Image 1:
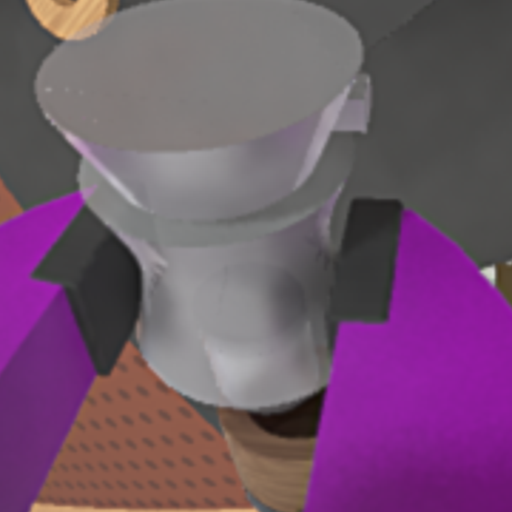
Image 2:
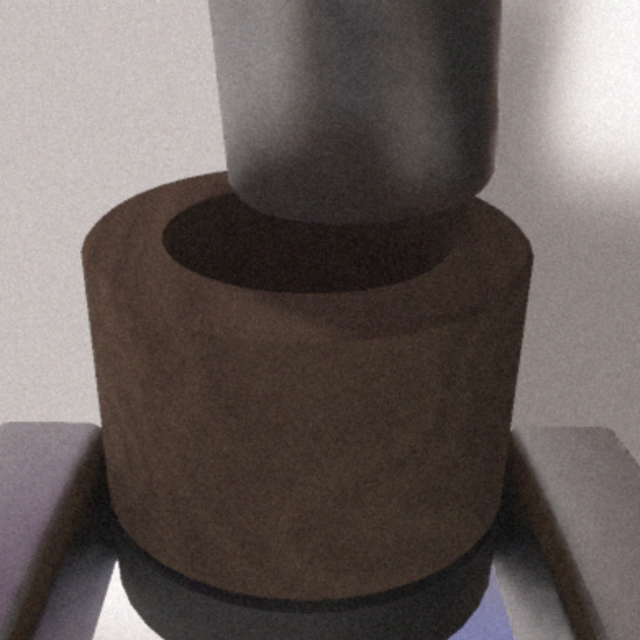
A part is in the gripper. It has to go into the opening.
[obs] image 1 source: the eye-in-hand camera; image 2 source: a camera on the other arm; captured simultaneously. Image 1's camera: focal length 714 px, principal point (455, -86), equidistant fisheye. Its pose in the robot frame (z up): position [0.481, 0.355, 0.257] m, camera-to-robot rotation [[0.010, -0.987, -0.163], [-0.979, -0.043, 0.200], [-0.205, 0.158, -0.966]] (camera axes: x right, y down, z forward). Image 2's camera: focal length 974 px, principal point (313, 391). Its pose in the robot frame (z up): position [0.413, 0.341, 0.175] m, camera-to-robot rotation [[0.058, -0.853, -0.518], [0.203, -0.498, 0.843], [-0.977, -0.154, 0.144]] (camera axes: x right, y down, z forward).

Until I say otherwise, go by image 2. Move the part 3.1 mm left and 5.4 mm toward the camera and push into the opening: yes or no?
No. Tilt the part's rear end 4 degrees right, pivoting on its leading end. Then make that move, and guide it straight in.
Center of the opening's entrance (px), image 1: (298, 399)
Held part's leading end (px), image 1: (268, 375)
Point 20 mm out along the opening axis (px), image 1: (281, 312)
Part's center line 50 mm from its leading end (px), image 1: (208, 120)
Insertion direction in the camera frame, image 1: [0.00, 0.98, 0.21]
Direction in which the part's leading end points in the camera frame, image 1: [0.00, 0.96, 0.28]
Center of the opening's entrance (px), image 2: (308, 232)
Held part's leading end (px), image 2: (361, 178)
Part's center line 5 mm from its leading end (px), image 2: (358, 96)
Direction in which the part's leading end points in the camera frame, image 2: [0.07, 0.86, 0.51]
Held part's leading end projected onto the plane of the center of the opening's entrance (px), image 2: (360, 201)
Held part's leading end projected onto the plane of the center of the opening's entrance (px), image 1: (269, 381)

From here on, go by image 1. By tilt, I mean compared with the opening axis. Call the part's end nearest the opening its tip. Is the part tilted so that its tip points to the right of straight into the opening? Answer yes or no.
yes

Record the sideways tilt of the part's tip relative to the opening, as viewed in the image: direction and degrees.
Right, 2°
